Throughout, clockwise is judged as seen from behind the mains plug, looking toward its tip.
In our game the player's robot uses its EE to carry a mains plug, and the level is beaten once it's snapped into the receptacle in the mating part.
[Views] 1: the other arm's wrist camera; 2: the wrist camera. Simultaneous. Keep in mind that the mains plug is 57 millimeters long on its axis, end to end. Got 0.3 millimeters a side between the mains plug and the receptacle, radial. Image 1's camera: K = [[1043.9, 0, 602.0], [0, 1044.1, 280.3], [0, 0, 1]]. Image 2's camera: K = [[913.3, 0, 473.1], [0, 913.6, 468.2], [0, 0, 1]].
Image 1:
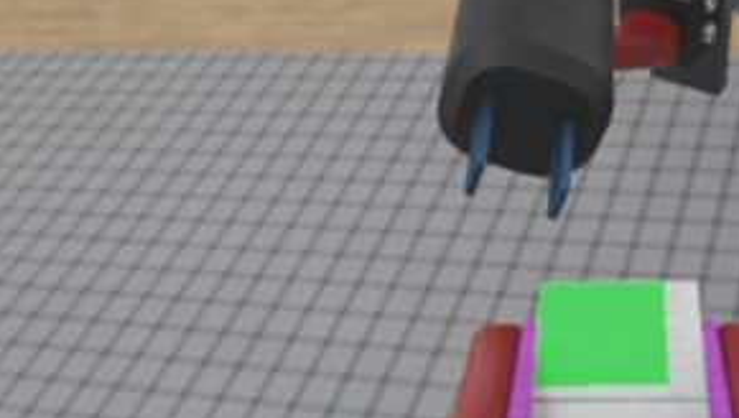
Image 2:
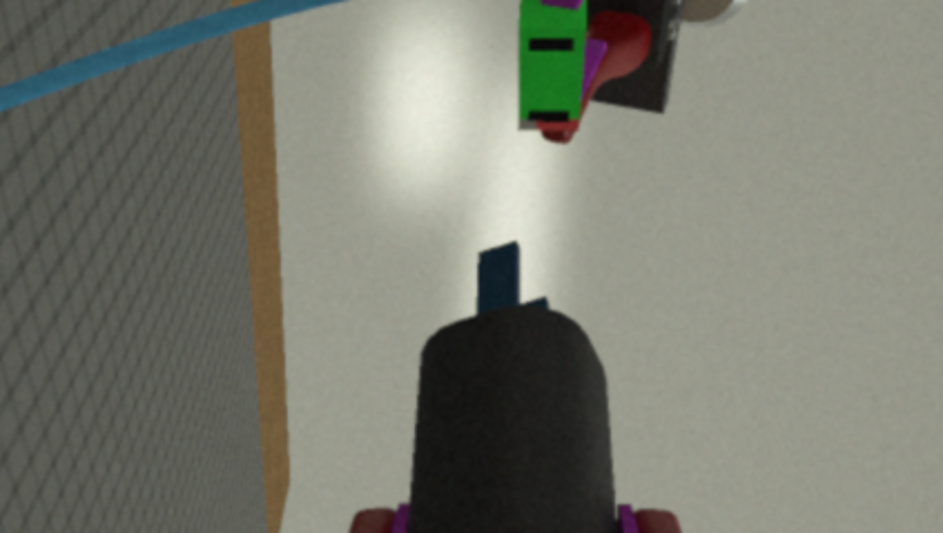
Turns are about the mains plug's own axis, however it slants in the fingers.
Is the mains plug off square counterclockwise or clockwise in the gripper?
Counterclockwise
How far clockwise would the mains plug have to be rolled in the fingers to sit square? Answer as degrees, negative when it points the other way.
22
